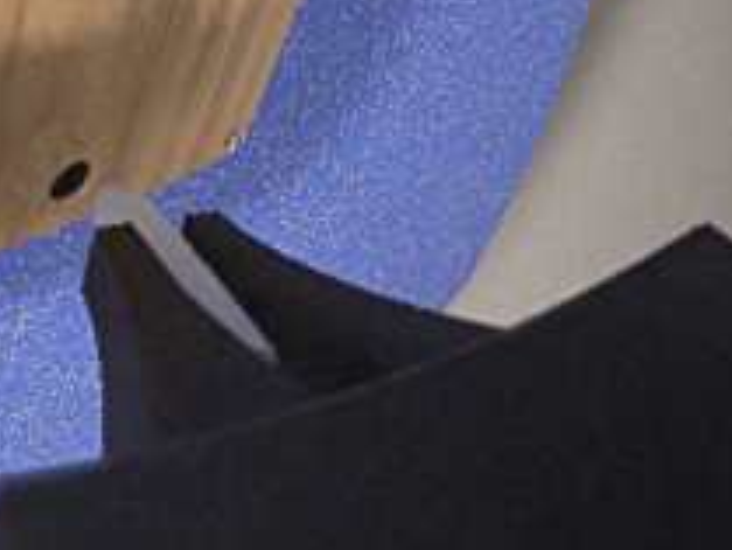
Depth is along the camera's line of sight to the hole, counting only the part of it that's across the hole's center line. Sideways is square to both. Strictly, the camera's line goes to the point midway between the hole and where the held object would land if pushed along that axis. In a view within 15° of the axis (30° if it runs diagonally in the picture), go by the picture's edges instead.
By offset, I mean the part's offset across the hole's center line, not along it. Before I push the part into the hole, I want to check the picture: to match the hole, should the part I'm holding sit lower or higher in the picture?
lower
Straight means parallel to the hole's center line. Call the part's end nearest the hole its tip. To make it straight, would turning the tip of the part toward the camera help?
Yes
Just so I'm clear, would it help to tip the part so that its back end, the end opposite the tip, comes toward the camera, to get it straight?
No
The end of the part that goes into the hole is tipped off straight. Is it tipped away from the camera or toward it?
away
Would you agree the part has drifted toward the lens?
No
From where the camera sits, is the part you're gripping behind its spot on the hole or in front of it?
Behind
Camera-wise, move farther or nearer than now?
Nearer
